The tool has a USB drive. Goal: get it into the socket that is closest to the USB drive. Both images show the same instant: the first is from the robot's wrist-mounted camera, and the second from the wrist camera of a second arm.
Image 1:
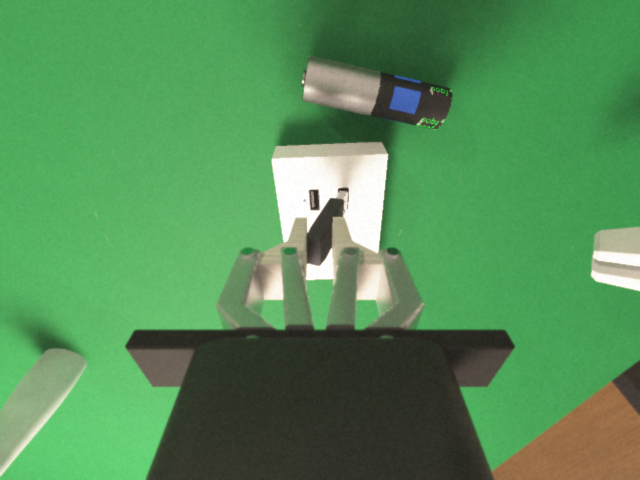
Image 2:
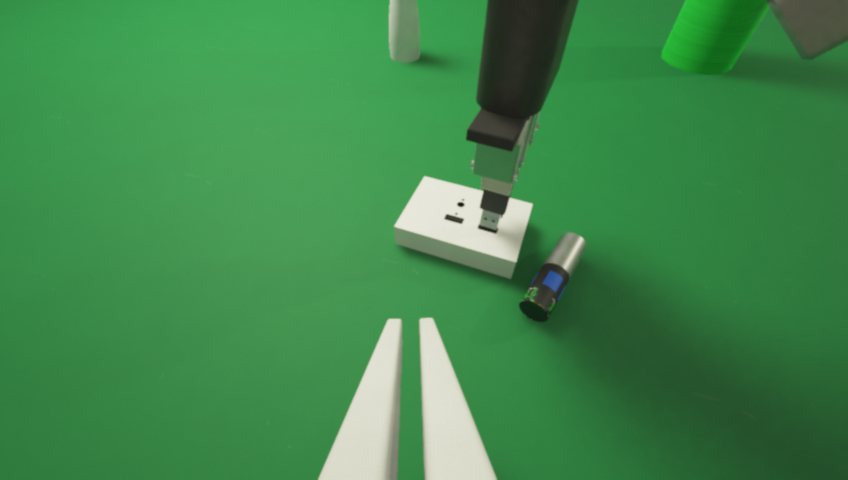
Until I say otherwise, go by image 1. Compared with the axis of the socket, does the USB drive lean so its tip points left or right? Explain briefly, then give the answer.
Tip at (343, 201)
30 mm back along its center line: (324, 232)
If it were straight, that would be at (347, 234)
The difference has a component of 22.4 px left
At about 2.22 px/mm, that's 22.4 / 2.22 = 10.1 mm
Its tail end leans asin(10.1 / 30) = 20° that way, so its tip points right
Answer: Right
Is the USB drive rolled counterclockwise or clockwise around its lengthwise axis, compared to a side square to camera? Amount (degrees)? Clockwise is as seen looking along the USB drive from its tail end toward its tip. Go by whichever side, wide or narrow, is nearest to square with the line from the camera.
Counterclockwise, 24°
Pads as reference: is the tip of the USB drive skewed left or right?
Right
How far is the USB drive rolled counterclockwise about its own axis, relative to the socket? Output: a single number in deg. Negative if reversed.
-2
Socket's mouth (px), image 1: (343, 199)
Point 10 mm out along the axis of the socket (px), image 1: (344, 208)
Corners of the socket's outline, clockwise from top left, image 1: (338, 189), (347, 188), (347, 208), (338, 209)
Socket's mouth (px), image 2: (487, 228)
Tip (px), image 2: (488, 226)
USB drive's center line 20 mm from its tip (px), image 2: (495, 199)
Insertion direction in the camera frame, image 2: [-0.01, 0.66, 0.76]
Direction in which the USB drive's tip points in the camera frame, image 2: [-0.14, 0.85, 0.51]
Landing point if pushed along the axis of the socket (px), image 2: (487, 228)
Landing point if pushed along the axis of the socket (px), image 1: (343, 199)
